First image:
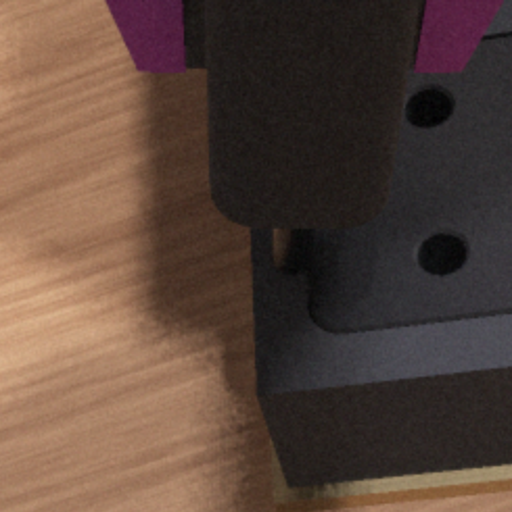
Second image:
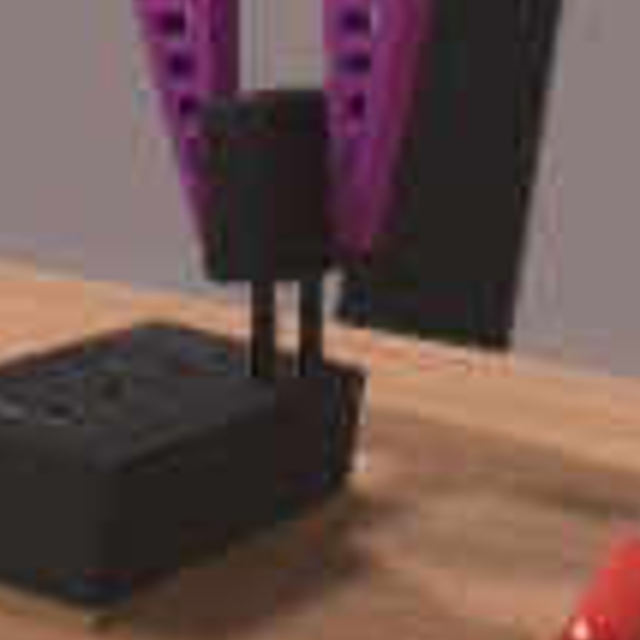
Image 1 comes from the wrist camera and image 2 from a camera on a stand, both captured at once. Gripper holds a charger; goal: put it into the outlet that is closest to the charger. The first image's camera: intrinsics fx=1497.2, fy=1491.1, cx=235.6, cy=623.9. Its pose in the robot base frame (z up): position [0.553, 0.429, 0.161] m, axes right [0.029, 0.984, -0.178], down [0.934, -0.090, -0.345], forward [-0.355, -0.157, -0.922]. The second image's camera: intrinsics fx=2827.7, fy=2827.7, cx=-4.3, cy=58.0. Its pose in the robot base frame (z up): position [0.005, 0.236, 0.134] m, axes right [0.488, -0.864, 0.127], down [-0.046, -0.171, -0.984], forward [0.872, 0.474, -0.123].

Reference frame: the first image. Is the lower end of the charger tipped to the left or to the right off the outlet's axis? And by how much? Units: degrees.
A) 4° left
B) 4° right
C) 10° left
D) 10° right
C
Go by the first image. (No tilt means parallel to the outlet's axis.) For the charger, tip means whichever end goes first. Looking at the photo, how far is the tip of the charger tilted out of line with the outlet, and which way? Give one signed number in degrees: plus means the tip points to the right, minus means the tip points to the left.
-10°
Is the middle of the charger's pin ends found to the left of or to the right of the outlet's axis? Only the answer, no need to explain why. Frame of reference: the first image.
Left
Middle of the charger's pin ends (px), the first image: (291, 186)
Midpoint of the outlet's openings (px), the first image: (434, 177)
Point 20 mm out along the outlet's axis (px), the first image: (422, 47)
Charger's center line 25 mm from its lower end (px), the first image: (300, 17)
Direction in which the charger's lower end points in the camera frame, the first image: [0.00, 0.35, 0.94]
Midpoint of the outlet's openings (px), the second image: (208, 361)
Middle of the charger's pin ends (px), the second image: (289, 373)
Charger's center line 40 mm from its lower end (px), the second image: (283, 141)
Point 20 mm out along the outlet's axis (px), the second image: (224, 250)
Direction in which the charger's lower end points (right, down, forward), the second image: [0.03, 1.00, 0.03]
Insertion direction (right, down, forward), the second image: [-0.13, 0.98, 0.12]
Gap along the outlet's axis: 2 mm
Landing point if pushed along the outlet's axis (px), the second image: (287, 381)
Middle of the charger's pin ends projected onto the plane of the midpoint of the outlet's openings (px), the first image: (293, 195)
